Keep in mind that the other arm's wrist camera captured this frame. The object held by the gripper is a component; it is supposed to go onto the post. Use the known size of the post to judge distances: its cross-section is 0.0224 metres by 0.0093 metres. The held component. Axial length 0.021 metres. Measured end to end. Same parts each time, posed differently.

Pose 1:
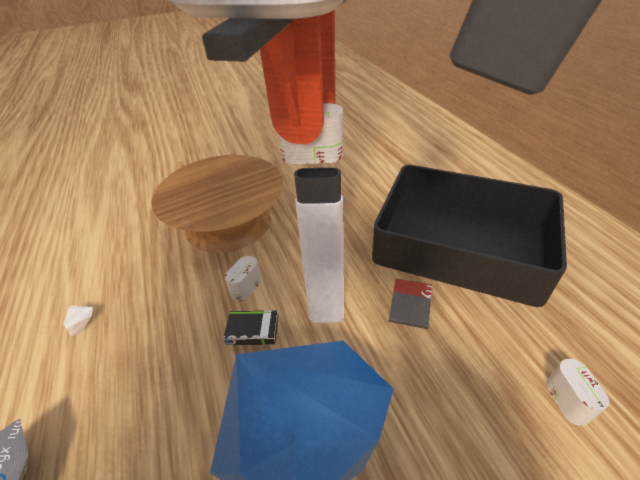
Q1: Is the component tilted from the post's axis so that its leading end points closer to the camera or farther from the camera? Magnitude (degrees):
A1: Closer, 1°
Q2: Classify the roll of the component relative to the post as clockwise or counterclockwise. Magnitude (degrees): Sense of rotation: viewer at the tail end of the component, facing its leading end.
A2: Counterclockwise, 1°
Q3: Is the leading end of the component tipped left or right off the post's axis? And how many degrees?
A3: 0°
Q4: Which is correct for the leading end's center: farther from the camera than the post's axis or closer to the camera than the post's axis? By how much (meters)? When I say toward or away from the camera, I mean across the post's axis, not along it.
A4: Closer, 0.004 m
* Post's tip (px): [317, 172]

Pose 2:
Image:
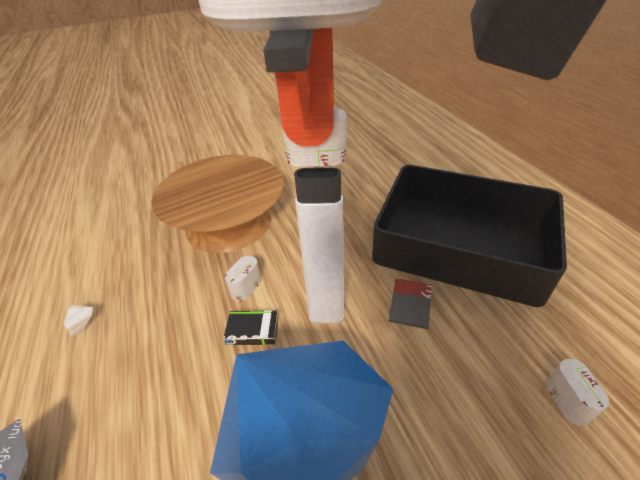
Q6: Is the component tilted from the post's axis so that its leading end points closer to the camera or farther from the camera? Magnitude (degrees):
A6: 0°
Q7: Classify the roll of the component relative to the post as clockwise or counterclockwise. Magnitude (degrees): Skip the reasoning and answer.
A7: 0°
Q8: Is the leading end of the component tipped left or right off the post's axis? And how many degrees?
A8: 0°
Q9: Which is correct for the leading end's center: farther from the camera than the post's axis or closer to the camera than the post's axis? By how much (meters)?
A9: 0.000 m
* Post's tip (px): [317, 172]

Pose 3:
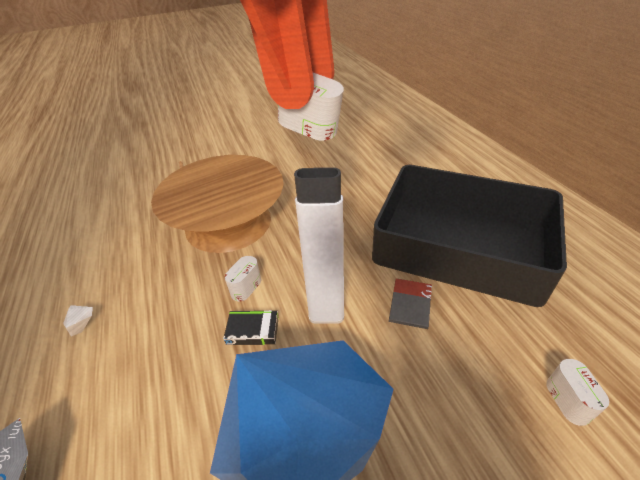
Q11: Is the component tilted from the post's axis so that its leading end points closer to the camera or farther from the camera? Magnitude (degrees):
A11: Farther, 9°
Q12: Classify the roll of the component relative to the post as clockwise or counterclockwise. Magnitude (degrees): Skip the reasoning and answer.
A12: Clockwise, 25°
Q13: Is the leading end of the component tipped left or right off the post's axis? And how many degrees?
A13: Left, 8°
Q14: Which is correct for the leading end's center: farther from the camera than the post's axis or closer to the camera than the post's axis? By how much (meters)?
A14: Farther, 0.005 m
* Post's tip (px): [317, 172]
